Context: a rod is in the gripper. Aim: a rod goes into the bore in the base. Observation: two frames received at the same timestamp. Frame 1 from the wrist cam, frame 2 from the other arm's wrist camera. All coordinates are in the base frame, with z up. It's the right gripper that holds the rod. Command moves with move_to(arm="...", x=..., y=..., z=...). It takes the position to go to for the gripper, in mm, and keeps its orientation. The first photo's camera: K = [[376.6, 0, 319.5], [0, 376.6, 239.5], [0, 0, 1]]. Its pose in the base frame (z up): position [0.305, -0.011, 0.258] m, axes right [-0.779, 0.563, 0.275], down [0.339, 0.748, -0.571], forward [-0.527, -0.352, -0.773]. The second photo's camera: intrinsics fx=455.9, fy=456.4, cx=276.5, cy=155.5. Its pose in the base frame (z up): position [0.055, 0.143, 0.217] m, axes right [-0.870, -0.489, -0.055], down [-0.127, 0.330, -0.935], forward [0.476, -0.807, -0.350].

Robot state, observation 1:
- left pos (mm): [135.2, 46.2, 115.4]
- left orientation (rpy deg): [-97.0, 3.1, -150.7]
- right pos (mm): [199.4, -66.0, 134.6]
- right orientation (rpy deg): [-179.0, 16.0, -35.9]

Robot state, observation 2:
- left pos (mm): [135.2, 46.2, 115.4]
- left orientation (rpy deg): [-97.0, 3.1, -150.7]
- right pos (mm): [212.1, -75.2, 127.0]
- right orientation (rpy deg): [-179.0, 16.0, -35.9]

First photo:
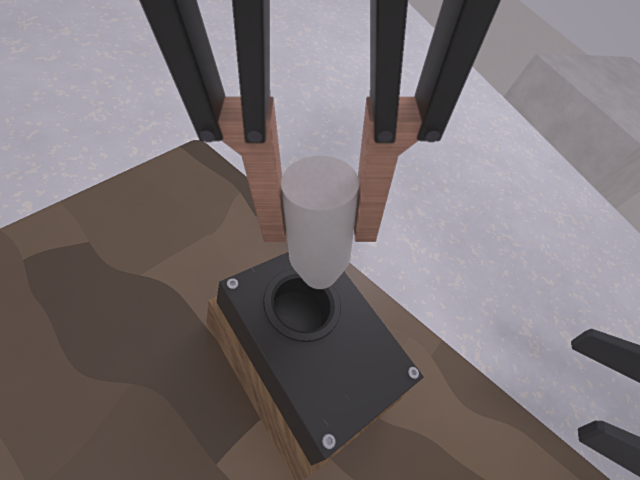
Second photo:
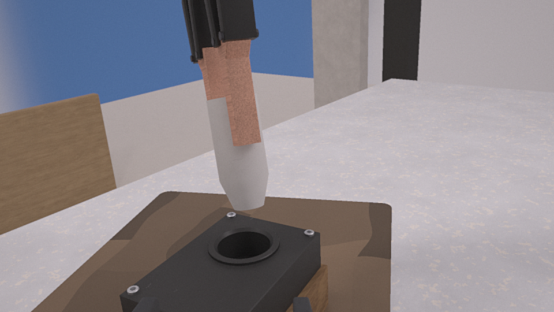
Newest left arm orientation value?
[-97.0, 3.1, -150.7]
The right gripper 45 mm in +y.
move_to(arm="right", x=212.1, y=-30.2, z=127.0)
